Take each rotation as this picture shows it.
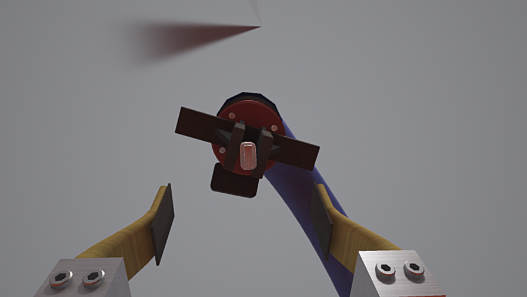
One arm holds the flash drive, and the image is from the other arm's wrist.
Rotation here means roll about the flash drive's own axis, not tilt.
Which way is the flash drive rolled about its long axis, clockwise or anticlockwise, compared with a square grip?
Anticlockwise

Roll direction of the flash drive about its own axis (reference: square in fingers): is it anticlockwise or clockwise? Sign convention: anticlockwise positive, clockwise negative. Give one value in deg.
+19
